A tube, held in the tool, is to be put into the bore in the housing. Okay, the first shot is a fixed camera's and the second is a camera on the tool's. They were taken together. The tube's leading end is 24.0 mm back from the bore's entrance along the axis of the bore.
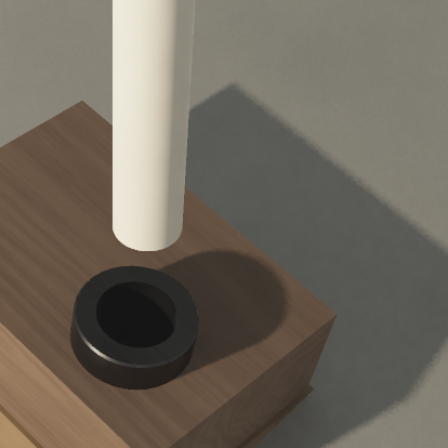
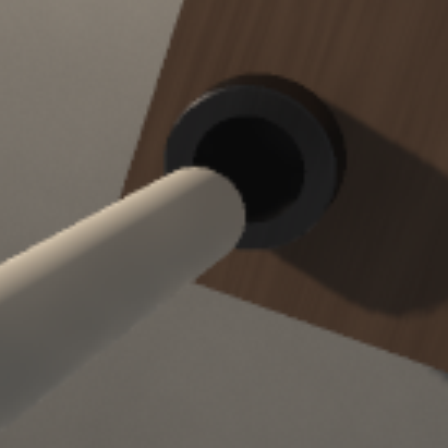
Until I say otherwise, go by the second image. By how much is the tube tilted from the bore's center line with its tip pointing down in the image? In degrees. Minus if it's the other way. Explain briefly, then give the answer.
Tip at (195, 215)
50 mm back along its center line: (30, 323)
If it were straight, that would be at (32, 389)
The difference has a component of 64.0 px up in the image
At about 10.68 px/mm, that's 64.0 / 10.68 = 6.0 mm
Its back end leans asin(6.0 / 50) = 7° that way, so its tip points down in the image
Answer: 7

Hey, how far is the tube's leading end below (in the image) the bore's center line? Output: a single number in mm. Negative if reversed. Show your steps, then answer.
Tip at (195, 215), bore at (248, 169)
Gap along the axis ≈ 24.0 mm
Pushed straight in, it lands at (248, 160)
Its miss has a component of 9.1 px up in the image
Scale that way ≈ 7.24 px/mm
Offset = 9.1 / 7.24 = 1.3 mm
Answer: -1.3

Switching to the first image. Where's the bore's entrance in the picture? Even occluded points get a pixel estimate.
(137, 314)

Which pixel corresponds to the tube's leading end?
(147, 225)

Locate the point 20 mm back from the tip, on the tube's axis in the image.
(149, 136)

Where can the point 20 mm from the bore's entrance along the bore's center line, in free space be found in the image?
(151, 243)

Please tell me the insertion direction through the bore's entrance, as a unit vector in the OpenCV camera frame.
[-0.13, 0.61, 0.78]

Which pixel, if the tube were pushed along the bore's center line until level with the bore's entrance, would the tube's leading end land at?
(130, 311)
